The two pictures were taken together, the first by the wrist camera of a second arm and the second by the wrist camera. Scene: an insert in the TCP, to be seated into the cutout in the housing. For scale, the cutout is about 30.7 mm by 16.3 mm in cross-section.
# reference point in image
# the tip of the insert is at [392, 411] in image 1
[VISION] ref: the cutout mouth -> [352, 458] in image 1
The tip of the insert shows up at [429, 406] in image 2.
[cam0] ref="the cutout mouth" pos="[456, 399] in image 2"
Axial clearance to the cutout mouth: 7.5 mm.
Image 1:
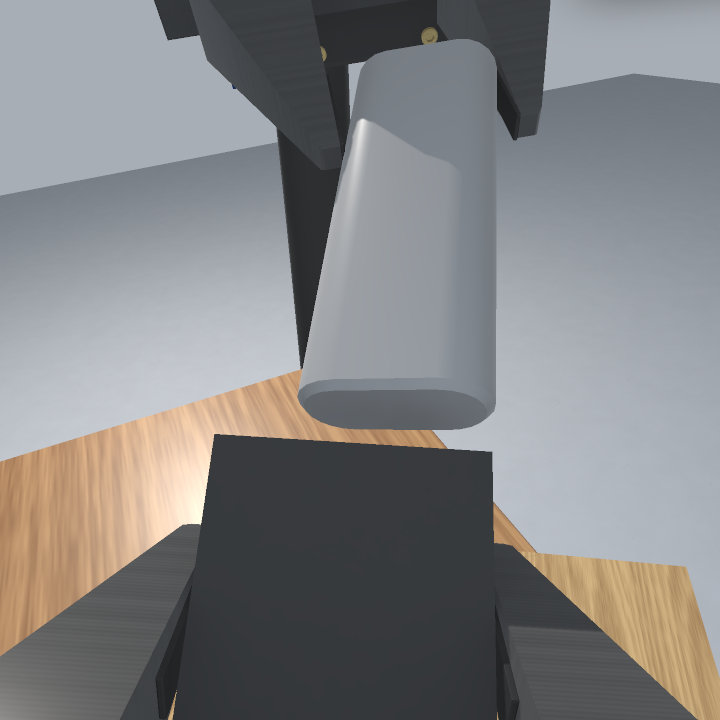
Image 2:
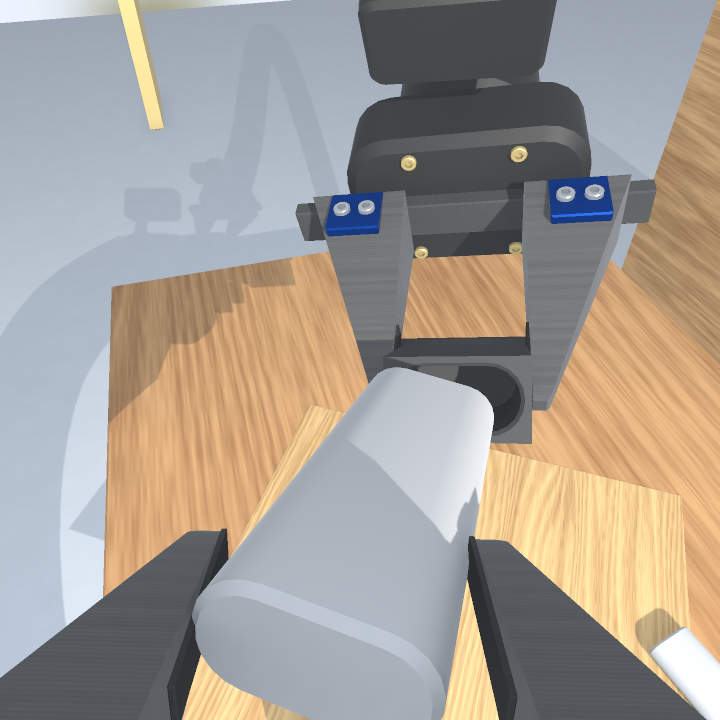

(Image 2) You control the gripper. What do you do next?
Tilt the insert's rear end 3 degrees right and 10 degrees up in the image, pivoting on its tip. Twist it 16 degrees counterclockwise, as seen from its rear end. Move the insert 5.6 mm right. Then guide it straight in.

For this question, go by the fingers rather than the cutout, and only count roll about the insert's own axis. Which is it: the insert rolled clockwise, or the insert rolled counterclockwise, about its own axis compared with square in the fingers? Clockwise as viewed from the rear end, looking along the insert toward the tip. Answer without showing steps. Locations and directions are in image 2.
clockwise
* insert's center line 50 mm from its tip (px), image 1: [416, 176]
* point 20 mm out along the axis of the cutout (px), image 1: [360, 331]
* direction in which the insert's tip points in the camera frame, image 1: [-0.12, 0.86, -0.50]
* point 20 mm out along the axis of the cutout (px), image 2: [450, 416]
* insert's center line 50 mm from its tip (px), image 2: [378, 519]
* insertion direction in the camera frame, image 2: [0.22, -0.11, 0.97]
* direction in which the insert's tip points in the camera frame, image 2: [0.27, -0.28, 0.92]
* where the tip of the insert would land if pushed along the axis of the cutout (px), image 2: [433, 400]
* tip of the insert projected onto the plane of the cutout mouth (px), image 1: [390, 461]

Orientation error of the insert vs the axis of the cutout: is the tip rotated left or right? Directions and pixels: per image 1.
left

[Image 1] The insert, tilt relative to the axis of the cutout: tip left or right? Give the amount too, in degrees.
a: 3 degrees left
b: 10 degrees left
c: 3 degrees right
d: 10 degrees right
a
